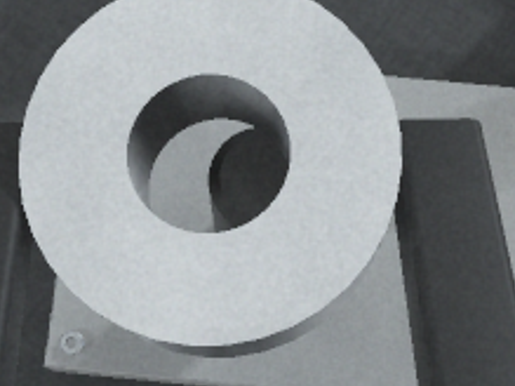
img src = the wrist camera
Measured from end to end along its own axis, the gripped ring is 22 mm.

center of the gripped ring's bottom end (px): (220, 188)
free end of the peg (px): (263, 176)
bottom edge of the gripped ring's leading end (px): (219, 357)
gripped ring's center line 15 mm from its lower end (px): (212, 164)
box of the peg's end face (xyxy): [219, 134, 306, 219]
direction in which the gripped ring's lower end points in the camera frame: [0.06, 0.22, 0.97]
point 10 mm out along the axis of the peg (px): (264, 161)
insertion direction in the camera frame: [0.00, 0.23, 0.97]
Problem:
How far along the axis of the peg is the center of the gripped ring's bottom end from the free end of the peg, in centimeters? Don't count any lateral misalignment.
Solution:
Can't tell exactly from nearly end-on: roughly 0.00 to 1.90 cm. A side view would help.
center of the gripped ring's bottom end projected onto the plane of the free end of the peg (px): (221, 202)
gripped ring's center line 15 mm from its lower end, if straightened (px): (218, 164)
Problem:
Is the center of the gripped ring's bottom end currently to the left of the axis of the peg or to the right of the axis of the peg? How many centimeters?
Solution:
0.71 cm left
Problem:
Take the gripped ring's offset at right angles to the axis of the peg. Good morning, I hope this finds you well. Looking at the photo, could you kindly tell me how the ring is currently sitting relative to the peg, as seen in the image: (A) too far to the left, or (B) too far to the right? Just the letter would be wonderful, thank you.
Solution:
A
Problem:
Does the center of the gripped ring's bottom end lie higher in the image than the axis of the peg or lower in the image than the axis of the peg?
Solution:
lower
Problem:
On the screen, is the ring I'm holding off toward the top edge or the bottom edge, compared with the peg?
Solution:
bottom
